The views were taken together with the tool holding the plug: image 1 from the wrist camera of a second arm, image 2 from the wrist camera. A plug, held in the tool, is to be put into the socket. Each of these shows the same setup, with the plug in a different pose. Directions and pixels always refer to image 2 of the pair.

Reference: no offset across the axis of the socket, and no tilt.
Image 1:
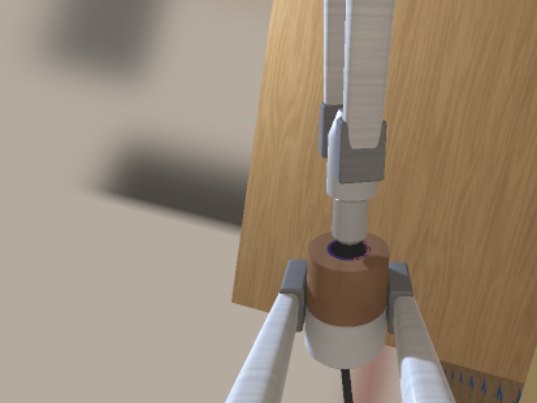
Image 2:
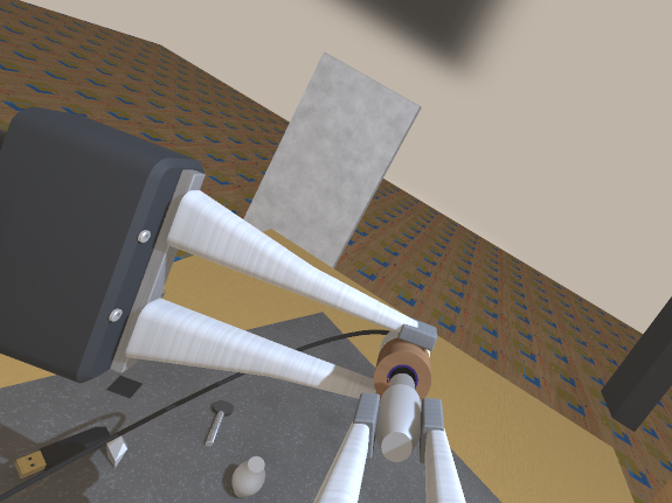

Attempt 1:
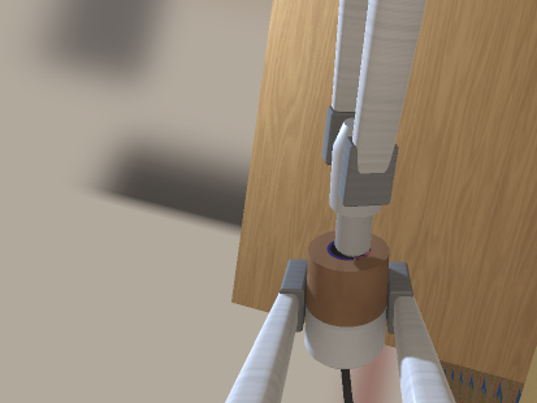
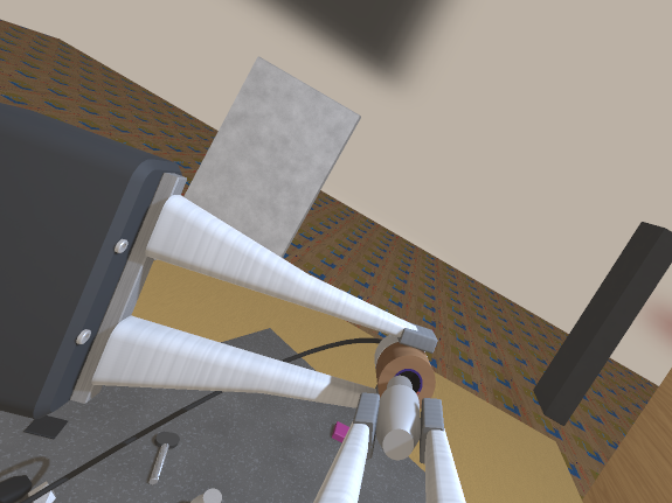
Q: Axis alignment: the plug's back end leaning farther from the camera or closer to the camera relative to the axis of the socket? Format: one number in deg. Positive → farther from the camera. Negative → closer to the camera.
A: -3

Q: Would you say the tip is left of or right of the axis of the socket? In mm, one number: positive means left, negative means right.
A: +3.0
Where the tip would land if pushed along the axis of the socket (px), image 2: (399, 384)

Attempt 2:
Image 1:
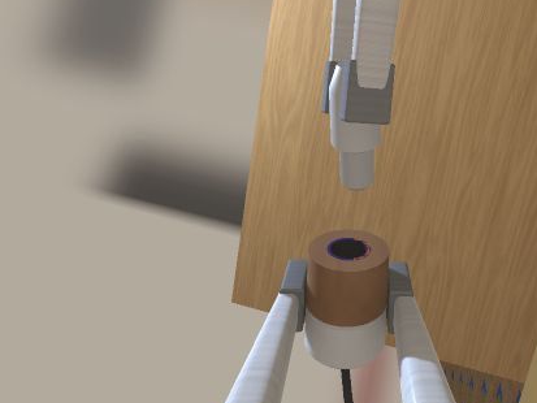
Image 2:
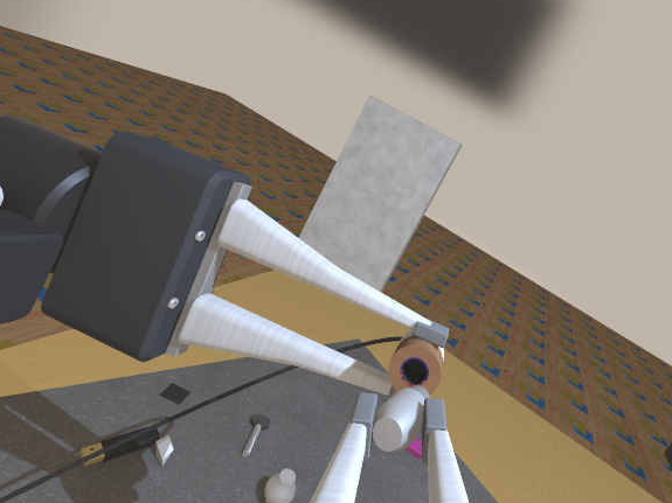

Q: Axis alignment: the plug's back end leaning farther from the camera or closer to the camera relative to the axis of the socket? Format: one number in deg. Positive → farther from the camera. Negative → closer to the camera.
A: -5

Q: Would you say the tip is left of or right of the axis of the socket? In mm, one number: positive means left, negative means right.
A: -4.6
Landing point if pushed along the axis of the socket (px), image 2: (423, 380)

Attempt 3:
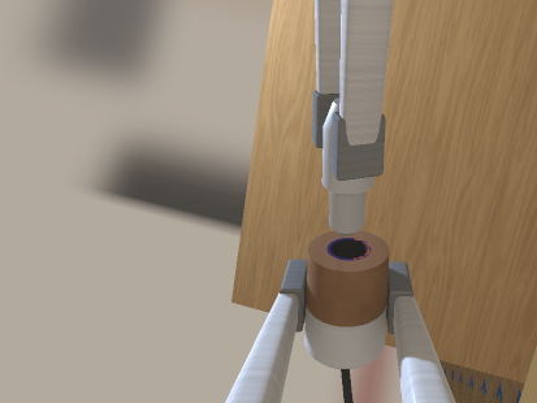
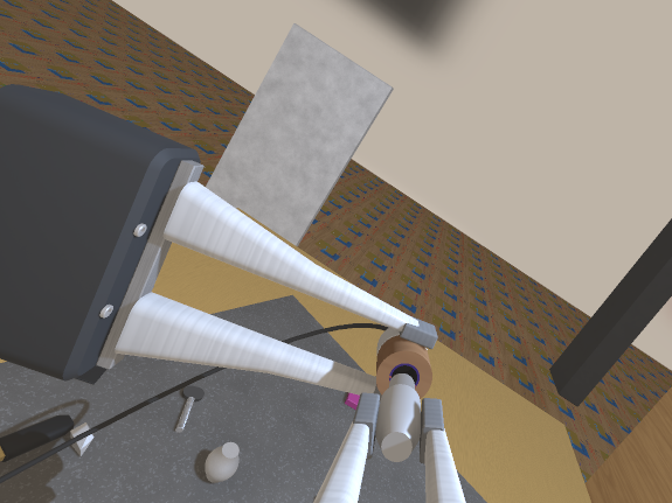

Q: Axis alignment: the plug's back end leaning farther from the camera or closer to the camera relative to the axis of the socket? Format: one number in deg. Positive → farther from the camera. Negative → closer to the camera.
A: -3

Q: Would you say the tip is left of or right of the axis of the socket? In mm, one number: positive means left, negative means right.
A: +1.1
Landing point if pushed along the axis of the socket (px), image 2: (401, 374)

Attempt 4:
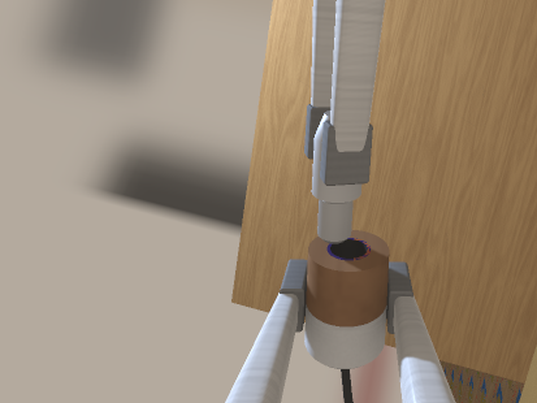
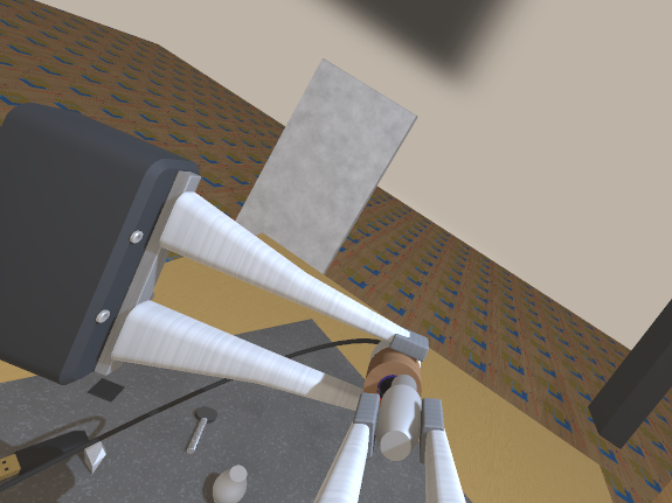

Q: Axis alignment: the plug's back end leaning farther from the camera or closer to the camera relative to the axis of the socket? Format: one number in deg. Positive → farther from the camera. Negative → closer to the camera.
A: 0

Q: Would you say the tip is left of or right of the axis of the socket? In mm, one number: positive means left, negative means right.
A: -4.5
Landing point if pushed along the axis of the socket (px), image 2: (404, 383)
